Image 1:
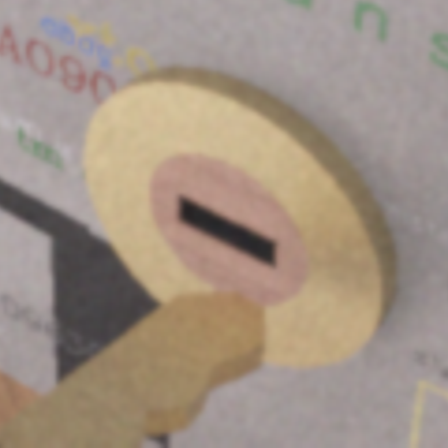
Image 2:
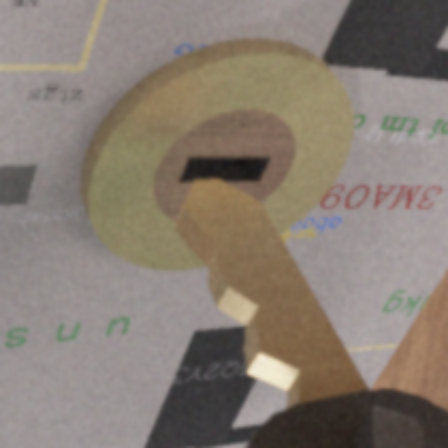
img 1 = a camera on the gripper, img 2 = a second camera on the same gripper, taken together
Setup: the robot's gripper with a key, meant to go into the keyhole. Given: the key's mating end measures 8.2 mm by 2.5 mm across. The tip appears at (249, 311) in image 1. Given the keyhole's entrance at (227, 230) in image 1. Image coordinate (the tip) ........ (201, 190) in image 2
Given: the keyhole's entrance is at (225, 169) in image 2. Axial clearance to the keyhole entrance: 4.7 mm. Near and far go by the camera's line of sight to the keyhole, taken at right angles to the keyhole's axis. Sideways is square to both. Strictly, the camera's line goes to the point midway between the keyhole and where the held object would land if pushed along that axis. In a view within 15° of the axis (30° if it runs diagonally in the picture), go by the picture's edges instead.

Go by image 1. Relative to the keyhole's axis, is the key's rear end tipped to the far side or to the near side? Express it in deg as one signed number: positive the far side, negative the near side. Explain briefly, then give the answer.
If it were straight, the key would be seen about 55° from end-on
It's seen about 52° from end-on
Its rear end leans 55 - 52 = 3° to the near side, so its tip points to the far side
Answer: -3

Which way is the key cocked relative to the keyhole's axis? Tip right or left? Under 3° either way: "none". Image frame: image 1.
Right

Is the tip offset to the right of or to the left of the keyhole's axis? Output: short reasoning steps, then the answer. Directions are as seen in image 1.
Tip at (249, 311), keyhole at (227, 230)
Gap along the axis ≈ 4.7 mm
Pushed straight in, it lands at (284, 274)
Its miss has a component of 71.2 px right
Scale that way ≈ 13.45 px/mm
Offset = 71.2 / 13.45 = 5.3 mm
Answer: Right

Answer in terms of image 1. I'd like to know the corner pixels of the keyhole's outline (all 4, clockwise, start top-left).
(178, 192), (277, 240), (276, 269), (178, 221)

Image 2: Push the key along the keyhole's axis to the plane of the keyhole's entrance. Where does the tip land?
(181, 155)

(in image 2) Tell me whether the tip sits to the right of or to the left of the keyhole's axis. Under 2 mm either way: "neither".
Left

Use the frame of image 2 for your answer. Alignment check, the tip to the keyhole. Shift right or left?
Right
